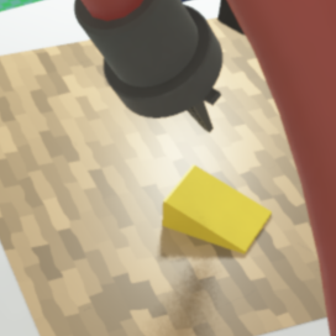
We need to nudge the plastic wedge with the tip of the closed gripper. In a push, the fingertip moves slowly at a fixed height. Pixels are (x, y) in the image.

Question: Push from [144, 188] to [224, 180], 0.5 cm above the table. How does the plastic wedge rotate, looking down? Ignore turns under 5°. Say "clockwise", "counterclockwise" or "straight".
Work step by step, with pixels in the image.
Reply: In the image, it goes mostly right.
The center of mass is at [207, 208].
The push's line passes above the center of mass.
Pushing right, above the center of mass, turns it clockwise.
Answer: clockwise
